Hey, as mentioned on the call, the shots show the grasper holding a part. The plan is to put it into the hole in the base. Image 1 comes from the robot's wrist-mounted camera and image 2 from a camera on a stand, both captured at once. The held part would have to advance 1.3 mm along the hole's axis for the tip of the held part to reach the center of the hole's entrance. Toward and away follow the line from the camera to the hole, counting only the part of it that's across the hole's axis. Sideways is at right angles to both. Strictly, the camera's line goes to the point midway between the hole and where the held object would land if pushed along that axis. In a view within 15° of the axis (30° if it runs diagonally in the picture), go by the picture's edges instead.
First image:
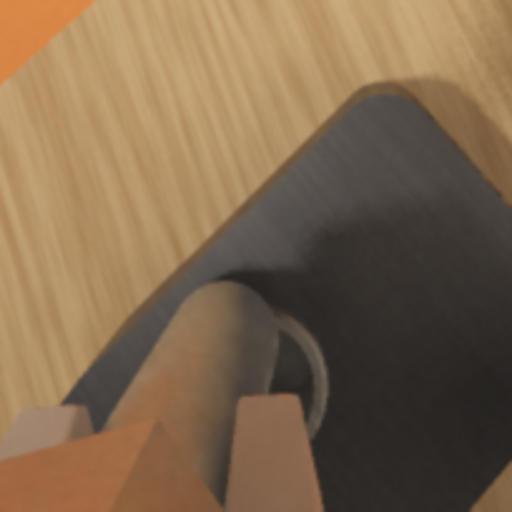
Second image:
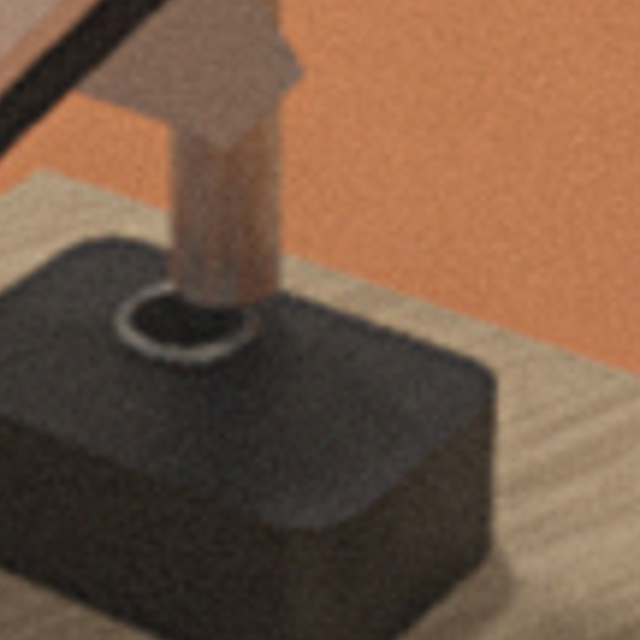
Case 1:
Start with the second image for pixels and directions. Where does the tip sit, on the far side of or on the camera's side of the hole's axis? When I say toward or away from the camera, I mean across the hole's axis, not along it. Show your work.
The second image: tip at (225, 285), hole at (186, 318)
The first image: tip at (223, 341), hole at (257, 390)
Let g be the gap along the axis, d the offset away from the second image's camera, and s the offset to the right in the second image
s ≈ 3.8 mm
In the second image it looks 3.3 mm out along the axis: 0.86 g + 0.52 d = 3.3
In the first image it looks -4.6 mm across the axis (right is positive): -1.0 d - 0.08 s = -4.6
Solving: g = 1.2 mm, d = 4.3 mm
=> far side

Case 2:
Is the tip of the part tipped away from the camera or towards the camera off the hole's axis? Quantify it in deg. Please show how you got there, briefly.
Tip at (225, 285)
10 mm back along its center line: (224, 197)
If it were straight, that would be at (224, 197)
The difference has a component of 0.0 px towards the camera
At about 4.96 px/mm, that's 0.0 / 4.96 = 0.0 mm
Its back end leans asin(0.0 / 10) = 0° that way
=> 0°

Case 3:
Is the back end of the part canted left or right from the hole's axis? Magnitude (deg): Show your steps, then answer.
Tip at (225, 285)
10 mm back along its center line: (224, 197)
If it were straight, that would be at (224, 197)
The difference has a component of 0.0 px left
At about 10.19 px/mm, that's 0.0 / 10.19 = 0.0 mm
Its back end leans asin(0.0 / 10) = 0° that way
=> 0°

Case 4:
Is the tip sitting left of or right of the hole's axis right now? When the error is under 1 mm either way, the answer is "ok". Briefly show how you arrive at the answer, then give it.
Tip at (225, 285), hole at (186, 318)
Gap along the axis ≈ 1.3 mm
Pushed straight in, it lands at (225, 296)
Its miss has a component of 38.7 px right
Scale that way ≈ 10.1 px/mm
Offset = 38.7 / 10.1 = 3.8 mm
=> right
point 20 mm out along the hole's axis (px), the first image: (224, 503)
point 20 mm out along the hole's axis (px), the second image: (184, 140)
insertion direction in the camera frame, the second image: [0.05, 0.91, 0.41]
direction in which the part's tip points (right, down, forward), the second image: [0.05, 0.91, 0.41]
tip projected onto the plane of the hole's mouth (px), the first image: (226, 336)

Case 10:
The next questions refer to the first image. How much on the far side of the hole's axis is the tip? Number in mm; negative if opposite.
-3.2

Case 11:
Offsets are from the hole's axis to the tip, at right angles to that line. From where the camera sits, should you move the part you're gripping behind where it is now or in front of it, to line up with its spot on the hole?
Behind
